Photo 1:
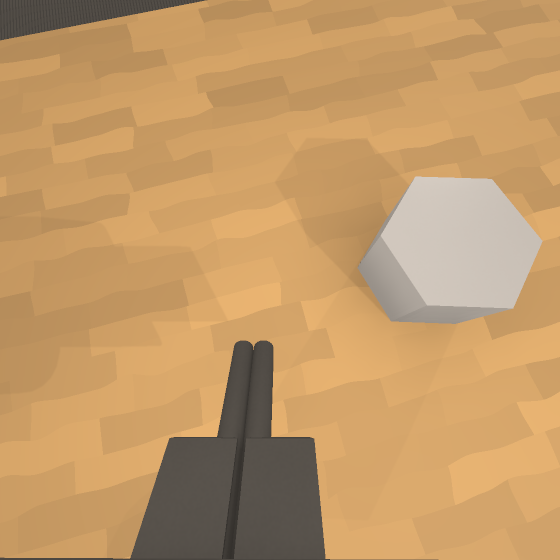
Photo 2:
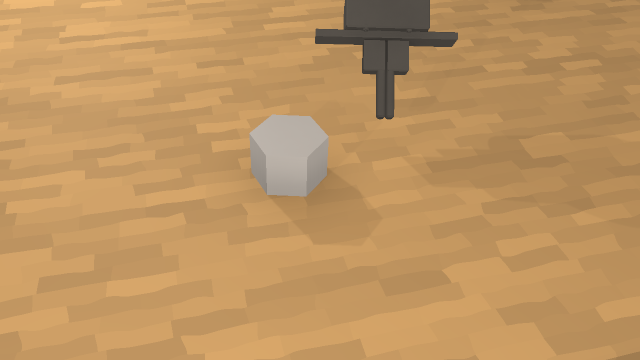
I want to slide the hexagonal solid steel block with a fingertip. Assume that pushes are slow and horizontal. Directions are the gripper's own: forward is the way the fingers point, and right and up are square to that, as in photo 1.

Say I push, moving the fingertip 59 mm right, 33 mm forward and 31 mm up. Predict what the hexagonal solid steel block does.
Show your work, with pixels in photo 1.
The push goes from (254, 349) to (405, 234).
In photo 1, it goes mostly right.
The center of mass is at (437, 256). Projected to the push's height, it's at (447, 248).
The push's line passes above the center of mass.
Pushing right, above the center of mass, turns it clockwise.
Answer: It slides, and turns clockwise by about 20° (seen from above).

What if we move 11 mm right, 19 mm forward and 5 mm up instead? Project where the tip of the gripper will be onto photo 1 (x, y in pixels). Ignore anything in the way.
(284, 308)

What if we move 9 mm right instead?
(279, 349)
